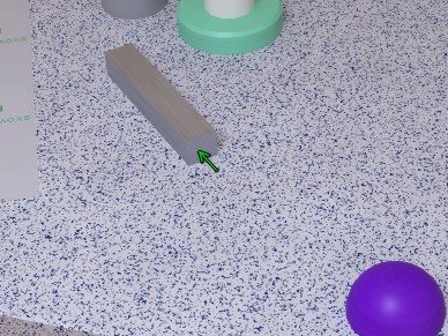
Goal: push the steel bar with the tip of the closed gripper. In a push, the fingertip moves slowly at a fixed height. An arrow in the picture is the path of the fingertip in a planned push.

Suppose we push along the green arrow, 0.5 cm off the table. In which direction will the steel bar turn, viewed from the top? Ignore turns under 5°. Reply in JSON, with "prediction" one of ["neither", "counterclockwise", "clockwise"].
{"prediction": "neither"}
